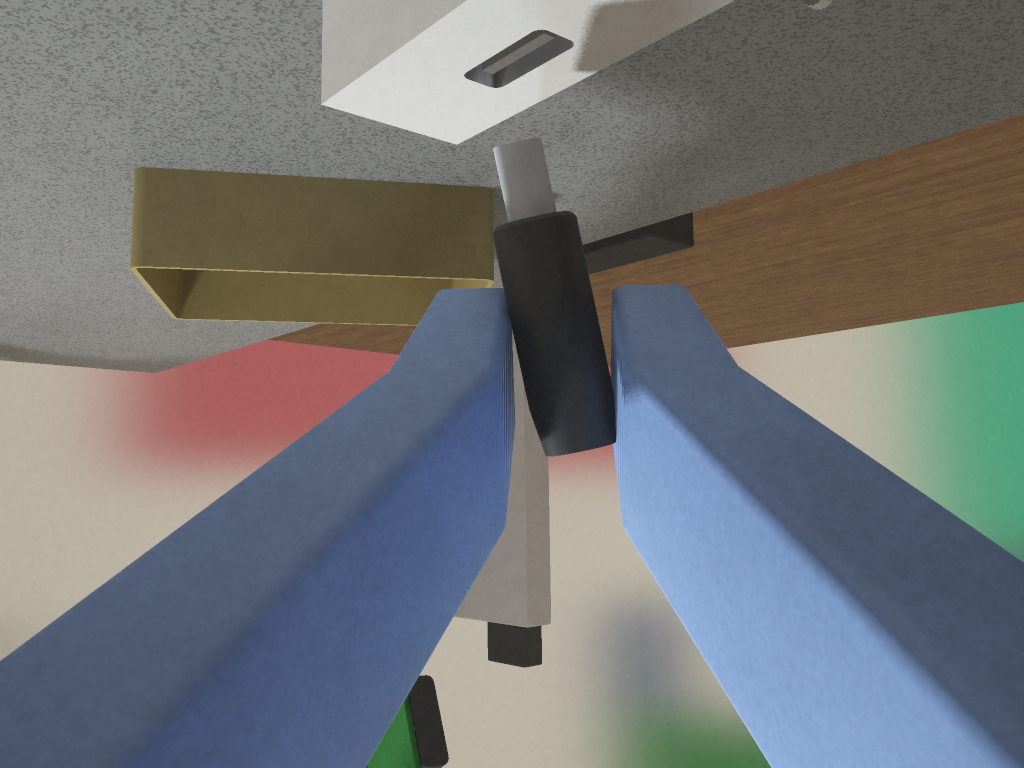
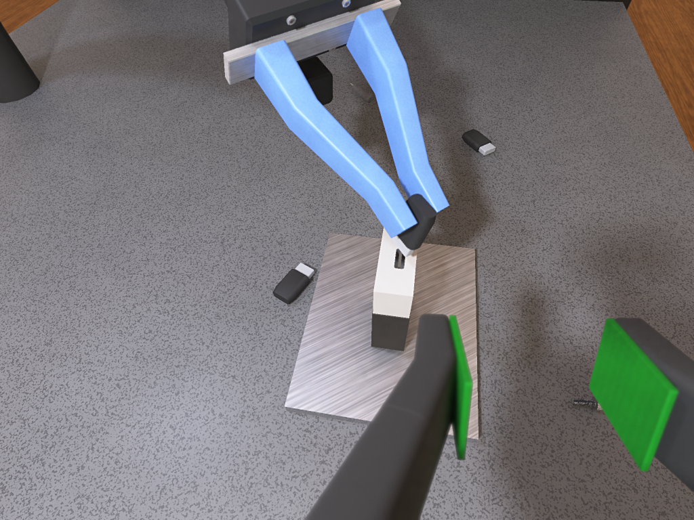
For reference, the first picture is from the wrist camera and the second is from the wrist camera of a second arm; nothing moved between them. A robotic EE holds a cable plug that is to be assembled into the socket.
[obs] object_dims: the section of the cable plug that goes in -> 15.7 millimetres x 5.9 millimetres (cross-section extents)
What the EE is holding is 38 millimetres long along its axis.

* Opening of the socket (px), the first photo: x=517, y=60
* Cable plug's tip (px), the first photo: x=518, y=154
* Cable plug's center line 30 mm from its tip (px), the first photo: x=566, y=383
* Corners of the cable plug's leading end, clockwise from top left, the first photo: x=492, y=144, x=540, y=133, x=541, y=162, x=499, y=171
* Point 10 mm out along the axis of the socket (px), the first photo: x=518, y=134
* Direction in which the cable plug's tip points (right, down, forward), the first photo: [-0.21, -0.98, -0.02]
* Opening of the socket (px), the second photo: x=400, y=258
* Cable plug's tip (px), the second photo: x=401, y=246
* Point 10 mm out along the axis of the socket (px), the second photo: x=401, y=249
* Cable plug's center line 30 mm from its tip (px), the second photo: x=418, y=215
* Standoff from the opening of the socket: 12.6 mm
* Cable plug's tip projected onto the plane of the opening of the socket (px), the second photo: x=400, y=258
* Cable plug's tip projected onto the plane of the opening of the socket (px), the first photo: x=517, y=60
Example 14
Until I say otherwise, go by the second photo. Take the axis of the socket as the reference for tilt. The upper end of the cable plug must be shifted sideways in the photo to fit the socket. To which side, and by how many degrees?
Left, 14°
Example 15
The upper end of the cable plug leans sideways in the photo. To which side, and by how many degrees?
Right, 14°
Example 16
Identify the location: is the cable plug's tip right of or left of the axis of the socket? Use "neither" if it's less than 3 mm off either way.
neither
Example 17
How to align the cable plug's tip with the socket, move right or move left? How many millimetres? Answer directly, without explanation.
0.0 mm
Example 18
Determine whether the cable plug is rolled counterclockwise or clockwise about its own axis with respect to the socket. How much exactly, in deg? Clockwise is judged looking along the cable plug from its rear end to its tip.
Counterclockwise, 43°
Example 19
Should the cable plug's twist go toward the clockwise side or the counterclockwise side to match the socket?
clockwise
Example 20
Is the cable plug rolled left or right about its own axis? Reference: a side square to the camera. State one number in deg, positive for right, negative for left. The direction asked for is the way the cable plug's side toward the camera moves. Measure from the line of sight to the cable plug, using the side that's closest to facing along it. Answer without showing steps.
-31
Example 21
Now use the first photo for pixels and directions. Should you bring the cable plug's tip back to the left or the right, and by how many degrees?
The right, 11°
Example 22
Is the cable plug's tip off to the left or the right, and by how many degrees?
The left, 11°
